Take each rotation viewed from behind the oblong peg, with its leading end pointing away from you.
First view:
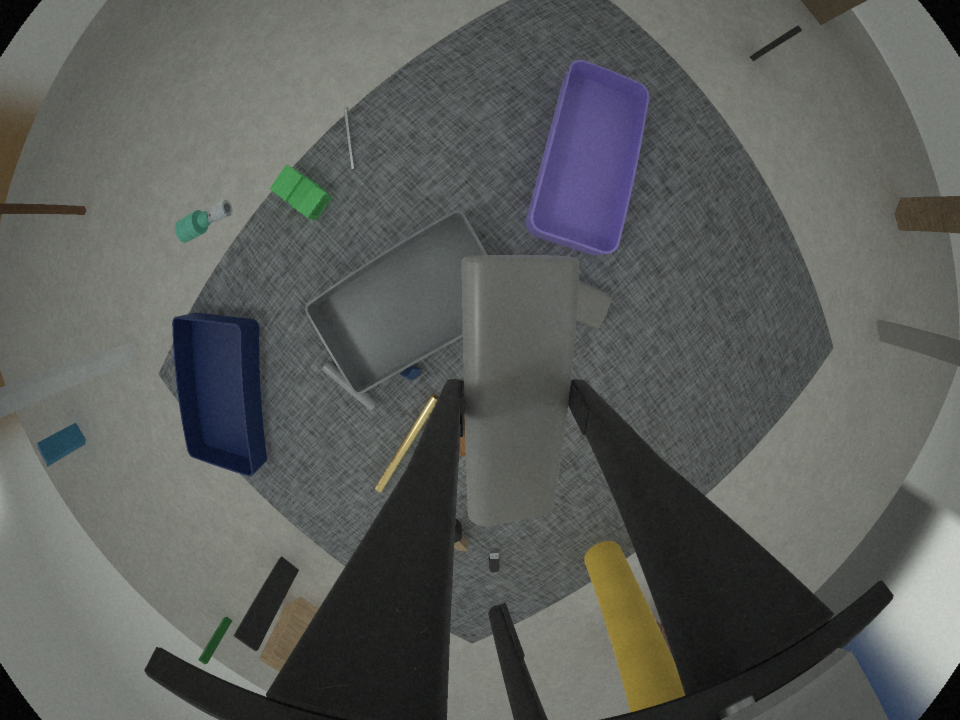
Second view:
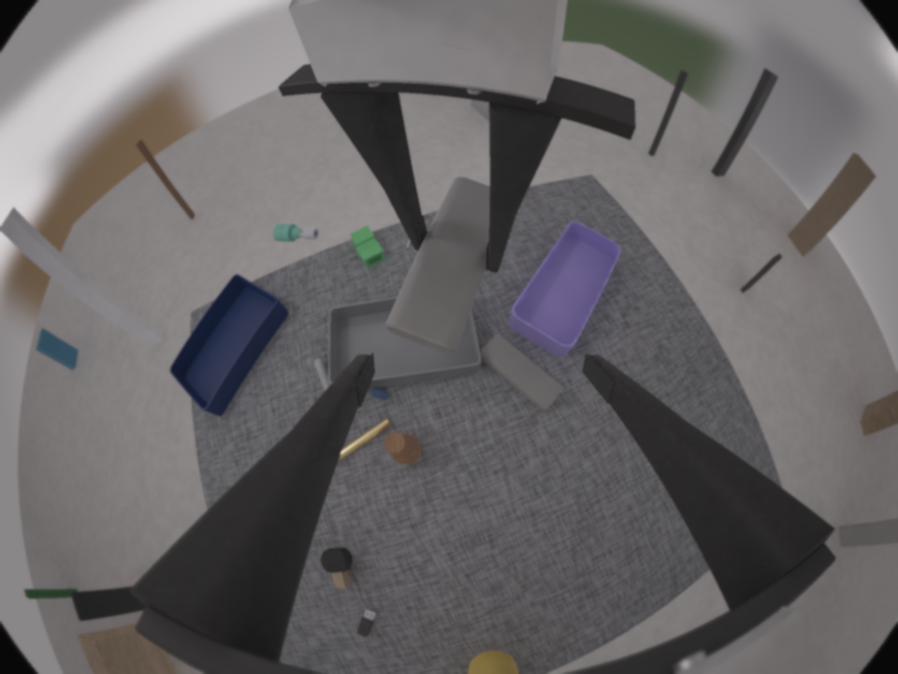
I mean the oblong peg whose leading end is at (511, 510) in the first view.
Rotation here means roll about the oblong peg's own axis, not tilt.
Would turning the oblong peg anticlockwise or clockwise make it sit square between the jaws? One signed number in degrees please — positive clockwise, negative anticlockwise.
11.9

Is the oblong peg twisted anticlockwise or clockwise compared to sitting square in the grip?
Anticlockwise

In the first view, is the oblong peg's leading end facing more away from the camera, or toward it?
Away
